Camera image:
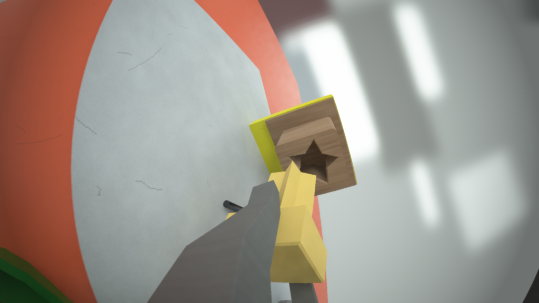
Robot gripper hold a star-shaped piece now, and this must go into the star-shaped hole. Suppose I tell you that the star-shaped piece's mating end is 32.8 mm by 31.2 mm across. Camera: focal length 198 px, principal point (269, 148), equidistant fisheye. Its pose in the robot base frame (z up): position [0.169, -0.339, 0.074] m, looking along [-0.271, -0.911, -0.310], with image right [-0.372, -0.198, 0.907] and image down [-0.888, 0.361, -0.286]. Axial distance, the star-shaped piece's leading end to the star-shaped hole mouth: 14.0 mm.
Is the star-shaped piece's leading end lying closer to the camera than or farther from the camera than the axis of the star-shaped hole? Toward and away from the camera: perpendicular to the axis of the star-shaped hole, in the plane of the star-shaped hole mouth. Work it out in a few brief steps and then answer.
Tip at (293, 179), star-shaped hole at (313, 164)
Gap along the axis ≈ 14.0 mm
Pushed straight in, it lands at (295, 170)
Its miss has a component of 7.1 px farther from the camera
Scale that way ≈ 1.13 px/mm
Offset = 7.1 / 1.13 = 6.3 mm
So: Farther
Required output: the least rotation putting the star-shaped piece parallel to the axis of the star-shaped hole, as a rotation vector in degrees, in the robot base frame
[7, 0, -9]
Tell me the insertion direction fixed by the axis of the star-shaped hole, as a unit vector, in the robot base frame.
[0.00, -1.00, 0.00]
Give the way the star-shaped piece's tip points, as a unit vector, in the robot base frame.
[0.15, -0.98, 0.11]
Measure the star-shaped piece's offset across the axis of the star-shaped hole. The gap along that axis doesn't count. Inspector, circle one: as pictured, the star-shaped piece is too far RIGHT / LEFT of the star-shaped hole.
Left
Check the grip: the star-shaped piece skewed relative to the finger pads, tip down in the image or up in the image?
Up
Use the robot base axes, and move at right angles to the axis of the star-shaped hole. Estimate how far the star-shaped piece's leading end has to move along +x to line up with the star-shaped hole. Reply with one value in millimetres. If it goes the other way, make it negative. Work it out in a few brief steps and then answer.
Move right ≈ 14.0 mm, along [-0.38, 0.00, 0.92]
Move farther from the camera ≈ -6.3 mm, along [-0.92, 0.00, -0.38]
x: 14.0 × -0.38 + -6.3 × -0.92 = 0.5 mm
So: 0.5
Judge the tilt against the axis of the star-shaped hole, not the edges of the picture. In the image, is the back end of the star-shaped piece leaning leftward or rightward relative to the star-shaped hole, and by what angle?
Leftward, 3°
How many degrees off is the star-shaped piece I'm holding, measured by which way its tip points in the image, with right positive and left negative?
3°
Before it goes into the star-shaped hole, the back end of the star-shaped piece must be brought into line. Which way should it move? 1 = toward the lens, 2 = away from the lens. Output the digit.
1
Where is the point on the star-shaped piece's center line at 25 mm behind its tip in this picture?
(287, 203)
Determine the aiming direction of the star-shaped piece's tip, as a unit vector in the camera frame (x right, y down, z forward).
[0.24, -0.52, 0.82]
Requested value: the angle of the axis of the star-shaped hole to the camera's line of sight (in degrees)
26
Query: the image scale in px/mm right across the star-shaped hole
1.3
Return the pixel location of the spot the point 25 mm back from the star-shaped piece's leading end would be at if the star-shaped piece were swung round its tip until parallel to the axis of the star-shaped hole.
(290, 198)
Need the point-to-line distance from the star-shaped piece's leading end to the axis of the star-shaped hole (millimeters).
15.3
